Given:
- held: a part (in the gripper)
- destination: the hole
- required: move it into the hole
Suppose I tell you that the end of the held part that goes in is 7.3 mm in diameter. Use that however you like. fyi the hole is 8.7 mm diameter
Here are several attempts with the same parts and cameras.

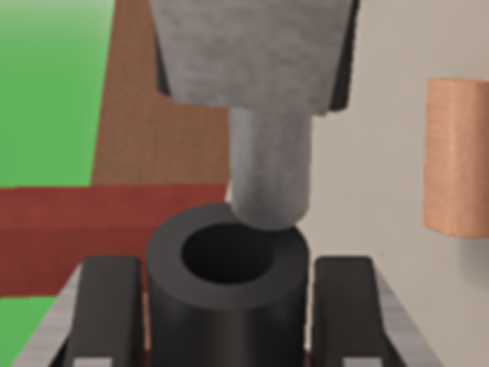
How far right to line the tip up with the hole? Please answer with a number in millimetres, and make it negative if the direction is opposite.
-3.8
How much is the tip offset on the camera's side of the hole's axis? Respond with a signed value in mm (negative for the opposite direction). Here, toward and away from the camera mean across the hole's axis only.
-5.2
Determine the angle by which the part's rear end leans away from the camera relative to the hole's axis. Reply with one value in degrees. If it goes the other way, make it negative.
-5
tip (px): (270, 202)
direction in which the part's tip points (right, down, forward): [0.02, 0.78, 0.62]

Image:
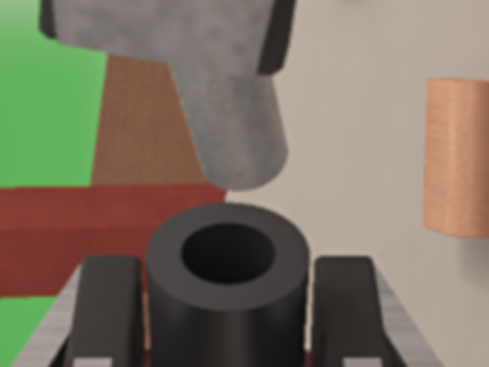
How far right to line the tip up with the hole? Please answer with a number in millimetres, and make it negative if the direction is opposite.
-1.3
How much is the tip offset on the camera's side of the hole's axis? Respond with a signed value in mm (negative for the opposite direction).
2.9
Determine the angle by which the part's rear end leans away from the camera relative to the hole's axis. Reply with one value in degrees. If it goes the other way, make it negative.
-16
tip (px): (244, 155)
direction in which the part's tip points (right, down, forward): [0.17, 0.63, 0.76]
